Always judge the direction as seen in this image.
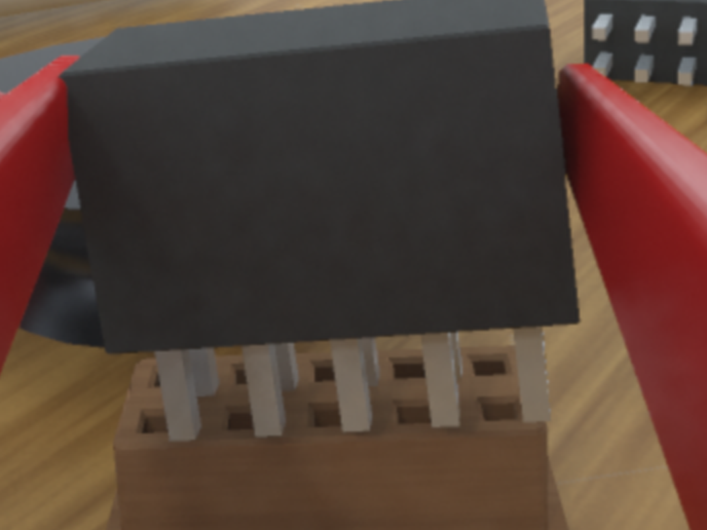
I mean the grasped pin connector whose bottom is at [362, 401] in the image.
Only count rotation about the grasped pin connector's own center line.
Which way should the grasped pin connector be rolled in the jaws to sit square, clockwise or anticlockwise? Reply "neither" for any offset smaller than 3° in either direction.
Anticlockwise
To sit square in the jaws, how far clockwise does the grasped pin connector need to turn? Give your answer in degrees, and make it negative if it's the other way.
-7
